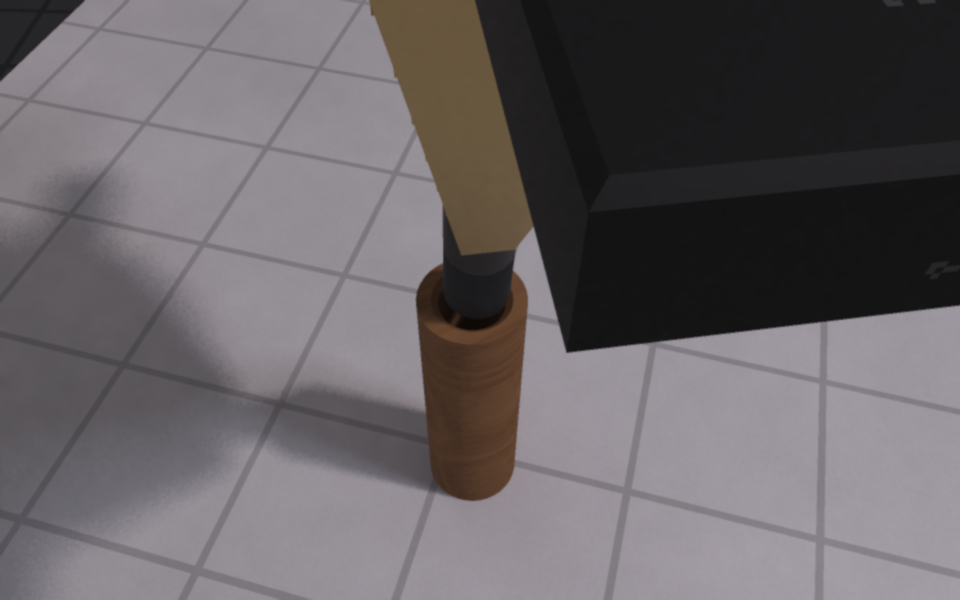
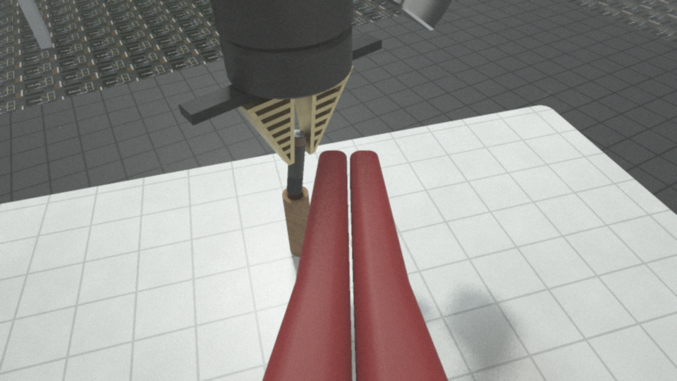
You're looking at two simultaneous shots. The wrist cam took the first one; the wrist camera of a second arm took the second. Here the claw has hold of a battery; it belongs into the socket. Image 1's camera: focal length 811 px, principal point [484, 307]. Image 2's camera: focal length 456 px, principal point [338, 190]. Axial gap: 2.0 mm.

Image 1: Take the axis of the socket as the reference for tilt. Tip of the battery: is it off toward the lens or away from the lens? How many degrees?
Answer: Away from the lens, 10°

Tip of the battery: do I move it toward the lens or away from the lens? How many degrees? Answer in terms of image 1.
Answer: Toward the lens, 10°

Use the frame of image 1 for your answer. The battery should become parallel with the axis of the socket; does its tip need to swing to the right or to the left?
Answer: right

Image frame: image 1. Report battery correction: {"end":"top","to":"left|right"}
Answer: {"end":"top","to":"left"}

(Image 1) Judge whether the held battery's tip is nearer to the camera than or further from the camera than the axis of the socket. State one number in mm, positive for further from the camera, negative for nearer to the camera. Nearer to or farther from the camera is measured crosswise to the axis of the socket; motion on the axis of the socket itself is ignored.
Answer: 0
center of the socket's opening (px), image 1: [472, 298]
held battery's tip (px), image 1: [476, 290]
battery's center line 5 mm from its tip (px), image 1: [477, 274]
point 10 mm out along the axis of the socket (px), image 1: [471, 256]
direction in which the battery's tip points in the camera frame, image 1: [-0.04, 0.47, 0.88]
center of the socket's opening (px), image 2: [295, 193]
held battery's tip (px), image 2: [294, 191]
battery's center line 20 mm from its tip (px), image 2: [295, 166]
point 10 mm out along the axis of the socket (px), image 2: [293, 182]
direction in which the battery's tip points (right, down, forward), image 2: [-0.11, 0.81, 0.58]
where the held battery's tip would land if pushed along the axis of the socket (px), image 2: [294, 193]
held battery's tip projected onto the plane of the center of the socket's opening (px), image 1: [476, 298]

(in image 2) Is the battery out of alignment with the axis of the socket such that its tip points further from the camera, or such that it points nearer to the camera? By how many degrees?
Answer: 5 degrees nearer

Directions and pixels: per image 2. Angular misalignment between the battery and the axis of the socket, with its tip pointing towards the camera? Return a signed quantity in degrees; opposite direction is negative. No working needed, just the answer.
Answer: 5
